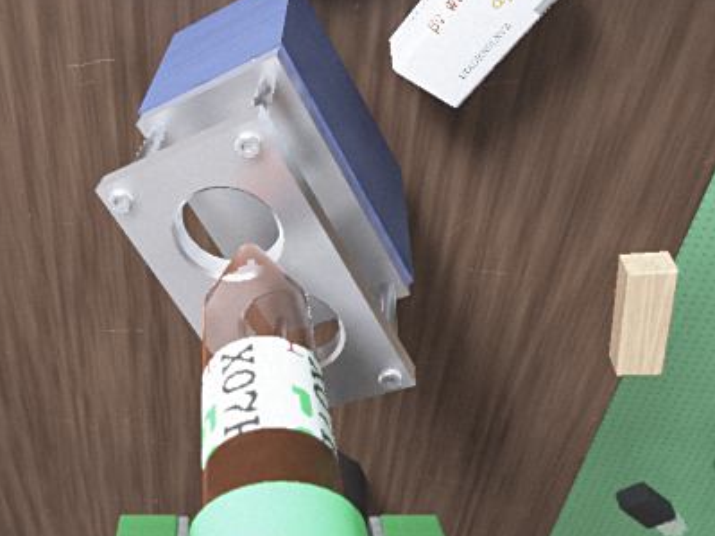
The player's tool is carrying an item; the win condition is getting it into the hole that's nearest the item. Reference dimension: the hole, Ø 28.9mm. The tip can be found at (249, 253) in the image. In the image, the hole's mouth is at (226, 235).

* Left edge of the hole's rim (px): (176, 221)
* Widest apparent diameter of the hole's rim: 105 px
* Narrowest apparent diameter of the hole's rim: 85 px
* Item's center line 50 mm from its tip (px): (263, 394)
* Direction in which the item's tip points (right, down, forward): [0.00, -0.51, 0.86]
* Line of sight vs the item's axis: 36.7°
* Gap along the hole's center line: 3.5 mm
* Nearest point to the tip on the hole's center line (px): (224, 242)
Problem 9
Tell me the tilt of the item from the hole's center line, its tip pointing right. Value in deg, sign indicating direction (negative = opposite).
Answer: -11.2
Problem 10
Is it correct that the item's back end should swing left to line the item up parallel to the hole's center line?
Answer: Yes
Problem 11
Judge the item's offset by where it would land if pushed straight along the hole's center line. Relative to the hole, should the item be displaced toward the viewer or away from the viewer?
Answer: Toward the viewer
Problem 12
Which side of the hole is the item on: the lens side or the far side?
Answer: the far side
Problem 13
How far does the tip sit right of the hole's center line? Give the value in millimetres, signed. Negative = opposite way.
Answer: +7.4
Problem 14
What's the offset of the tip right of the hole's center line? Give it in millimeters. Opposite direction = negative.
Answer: +7.4
